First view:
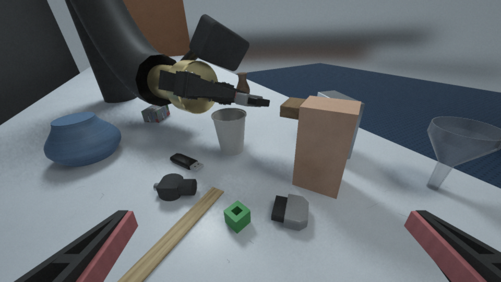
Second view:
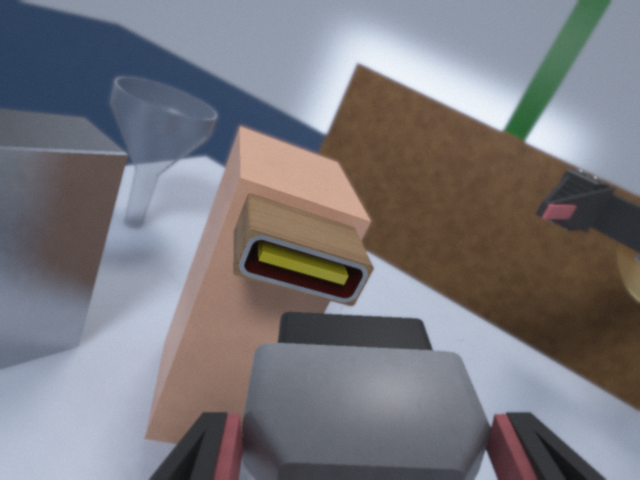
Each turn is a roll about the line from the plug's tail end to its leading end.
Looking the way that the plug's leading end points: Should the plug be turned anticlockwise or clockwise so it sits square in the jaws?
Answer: anticlockwise
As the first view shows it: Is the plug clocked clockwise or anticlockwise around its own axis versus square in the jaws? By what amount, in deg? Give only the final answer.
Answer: anticlockwise, 3.4°
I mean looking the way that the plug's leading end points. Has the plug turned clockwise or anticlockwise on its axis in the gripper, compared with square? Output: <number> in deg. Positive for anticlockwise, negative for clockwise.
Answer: -3.4
